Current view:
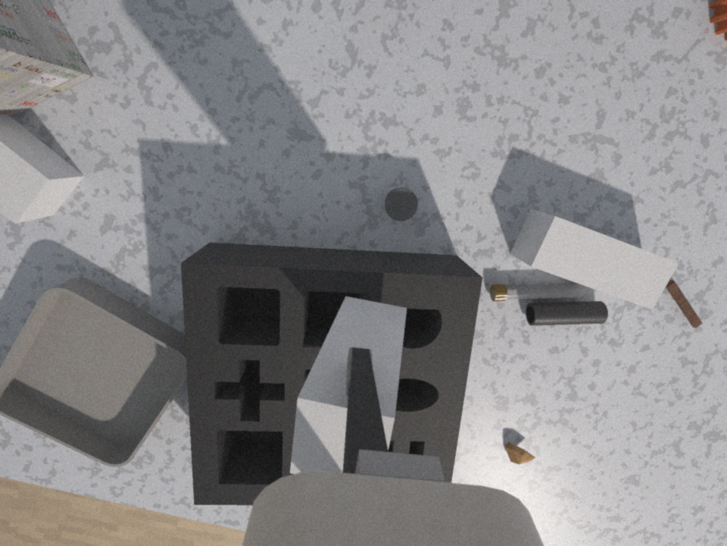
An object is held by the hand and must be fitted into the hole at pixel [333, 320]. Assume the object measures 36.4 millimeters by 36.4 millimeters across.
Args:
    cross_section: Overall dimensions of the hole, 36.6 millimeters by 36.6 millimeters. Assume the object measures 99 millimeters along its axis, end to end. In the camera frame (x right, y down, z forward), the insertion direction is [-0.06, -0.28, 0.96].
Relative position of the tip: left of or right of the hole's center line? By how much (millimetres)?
23.0 mm right

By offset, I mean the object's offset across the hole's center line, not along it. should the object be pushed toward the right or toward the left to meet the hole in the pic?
toward the left

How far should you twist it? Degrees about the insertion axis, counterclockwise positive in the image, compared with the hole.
+4.3

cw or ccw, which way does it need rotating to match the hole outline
ccw

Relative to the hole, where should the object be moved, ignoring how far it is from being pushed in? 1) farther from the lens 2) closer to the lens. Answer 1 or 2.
2

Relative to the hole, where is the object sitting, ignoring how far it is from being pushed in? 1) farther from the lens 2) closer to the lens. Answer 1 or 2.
1

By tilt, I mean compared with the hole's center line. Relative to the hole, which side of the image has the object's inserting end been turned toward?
Right

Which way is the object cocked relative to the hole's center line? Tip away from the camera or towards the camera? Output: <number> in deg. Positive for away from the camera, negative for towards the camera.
-2.3
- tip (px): [371, 329]
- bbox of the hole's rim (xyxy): [303, 291, 364, 347]
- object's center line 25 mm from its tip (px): [365, 350]
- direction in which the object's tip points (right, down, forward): [0.14, -0.33, 0.93]
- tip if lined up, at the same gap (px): [333, 329]
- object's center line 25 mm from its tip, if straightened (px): [375, 348]
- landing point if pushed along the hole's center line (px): [369, 320]
